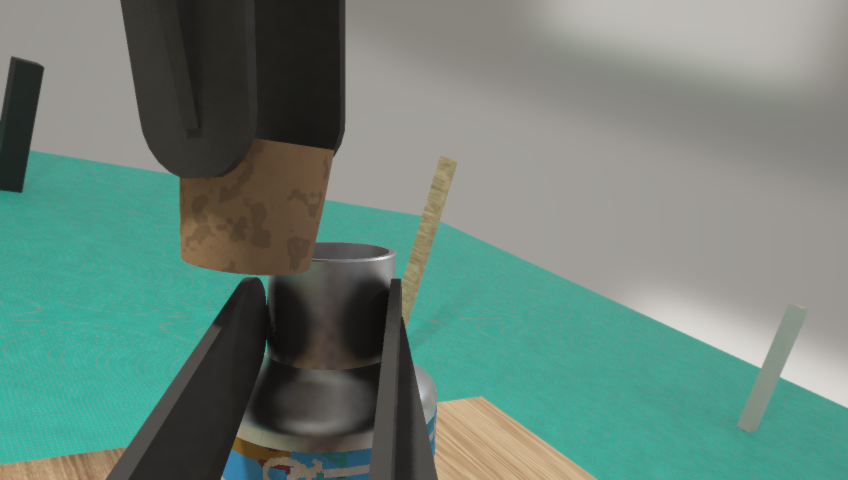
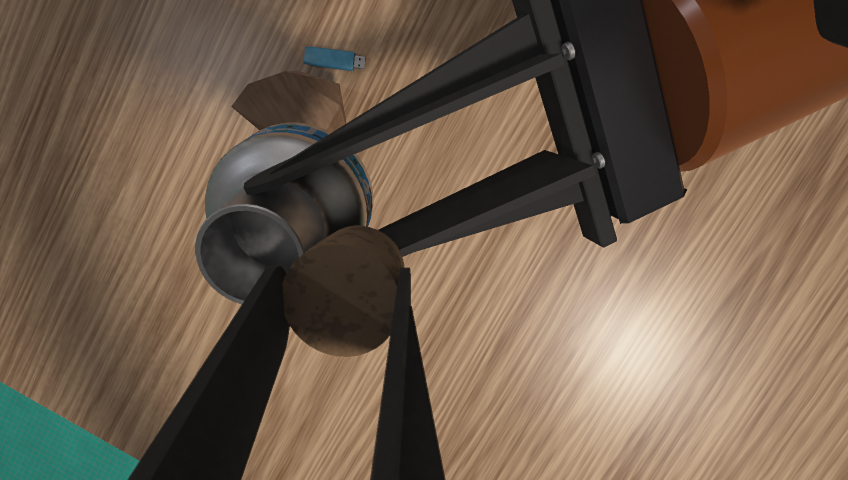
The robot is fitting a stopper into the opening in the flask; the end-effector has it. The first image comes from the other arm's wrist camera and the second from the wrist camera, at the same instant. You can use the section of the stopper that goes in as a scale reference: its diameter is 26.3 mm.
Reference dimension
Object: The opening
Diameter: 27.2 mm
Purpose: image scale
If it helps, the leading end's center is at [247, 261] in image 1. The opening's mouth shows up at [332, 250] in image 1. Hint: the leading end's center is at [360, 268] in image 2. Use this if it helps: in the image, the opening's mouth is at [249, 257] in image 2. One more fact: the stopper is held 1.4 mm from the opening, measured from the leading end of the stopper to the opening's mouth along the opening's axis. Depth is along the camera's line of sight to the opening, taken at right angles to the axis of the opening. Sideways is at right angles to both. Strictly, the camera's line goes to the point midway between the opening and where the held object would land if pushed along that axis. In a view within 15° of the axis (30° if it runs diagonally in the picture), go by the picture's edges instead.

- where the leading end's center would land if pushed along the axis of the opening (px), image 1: [247, 268]
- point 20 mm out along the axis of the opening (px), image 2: [222, 291]
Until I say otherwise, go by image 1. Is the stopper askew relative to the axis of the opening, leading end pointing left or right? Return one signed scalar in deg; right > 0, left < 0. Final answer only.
-6
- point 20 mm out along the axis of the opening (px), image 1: [334, 166]
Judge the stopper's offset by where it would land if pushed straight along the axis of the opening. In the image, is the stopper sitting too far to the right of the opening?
No
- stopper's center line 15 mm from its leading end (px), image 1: [255, 184]
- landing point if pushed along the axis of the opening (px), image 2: [361, 266]
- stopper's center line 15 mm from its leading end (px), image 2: [348, 288]
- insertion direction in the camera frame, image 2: [0.06, -0.37, 0.93]
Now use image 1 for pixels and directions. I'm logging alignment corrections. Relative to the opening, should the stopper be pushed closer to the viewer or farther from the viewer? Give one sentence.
It should be pushed farther from the viewer.
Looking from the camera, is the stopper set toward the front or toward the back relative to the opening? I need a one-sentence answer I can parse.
It is set toward the front.
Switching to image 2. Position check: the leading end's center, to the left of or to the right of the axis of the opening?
right
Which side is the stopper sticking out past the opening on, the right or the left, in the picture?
right
